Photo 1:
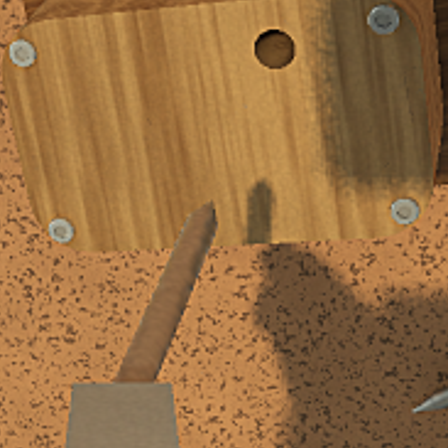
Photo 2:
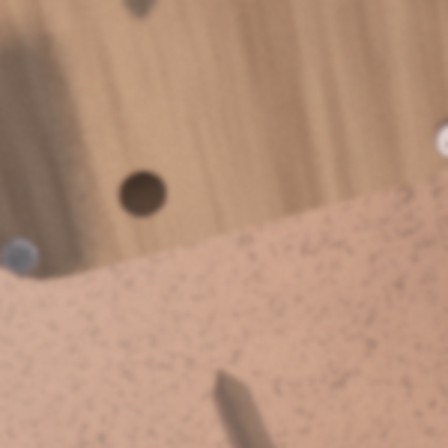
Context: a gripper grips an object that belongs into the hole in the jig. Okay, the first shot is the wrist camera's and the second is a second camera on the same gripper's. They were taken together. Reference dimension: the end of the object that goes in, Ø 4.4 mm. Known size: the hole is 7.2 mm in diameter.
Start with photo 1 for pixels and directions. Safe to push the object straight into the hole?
Yes. It's lined up and straight, so push it straight in.
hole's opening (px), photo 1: [274, 49]
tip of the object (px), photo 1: [211, 202]
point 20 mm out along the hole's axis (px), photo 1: [255, 93]
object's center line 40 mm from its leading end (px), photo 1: [146, 354]
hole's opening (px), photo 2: [142, 194]
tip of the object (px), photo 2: [220, 370]
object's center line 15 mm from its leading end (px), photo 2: [246, 431]
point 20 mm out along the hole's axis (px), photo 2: [166, 248]
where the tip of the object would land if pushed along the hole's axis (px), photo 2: [141, 189]
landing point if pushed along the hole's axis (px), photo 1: [275, 53]
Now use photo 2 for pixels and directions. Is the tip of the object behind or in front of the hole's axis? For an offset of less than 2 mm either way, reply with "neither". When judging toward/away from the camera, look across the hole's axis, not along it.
neither
